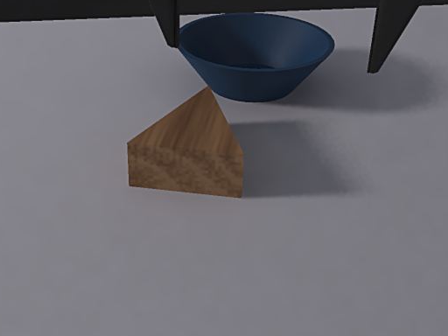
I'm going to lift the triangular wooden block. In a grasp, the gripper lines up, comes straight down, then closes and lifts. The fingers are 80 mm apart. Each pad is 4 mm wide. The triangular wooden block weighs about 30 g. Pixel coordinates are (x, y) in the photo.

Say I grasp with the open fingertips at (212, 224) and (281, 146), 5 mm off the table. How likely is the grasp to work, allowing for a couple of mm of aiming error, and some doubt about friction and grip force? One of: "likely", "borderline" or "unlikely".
borderline
